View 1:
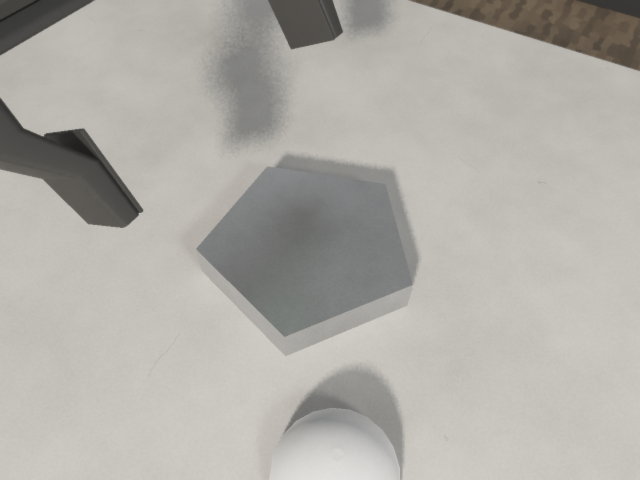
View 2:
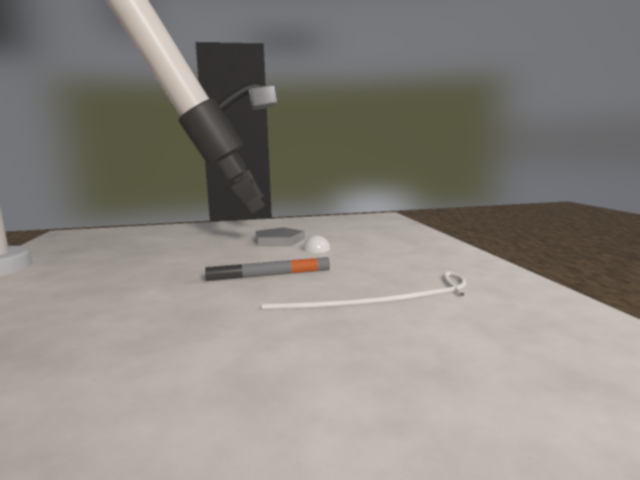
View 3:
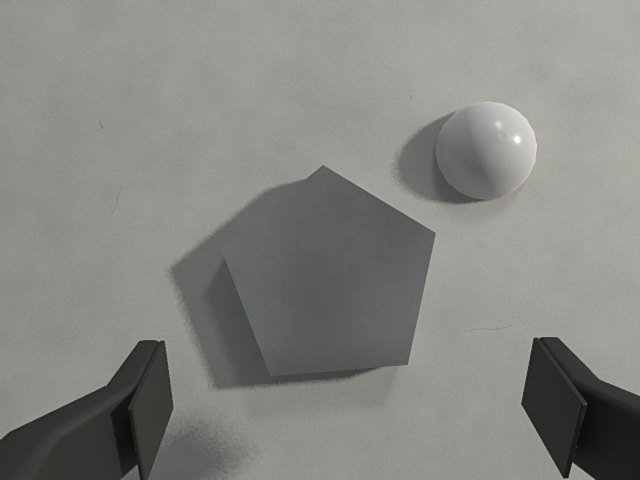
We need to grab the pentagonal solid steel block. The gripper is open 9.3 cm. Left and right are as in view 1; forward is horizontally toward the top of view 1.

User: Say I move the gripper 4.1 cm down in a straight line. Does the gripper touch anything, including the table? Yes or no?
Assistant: No
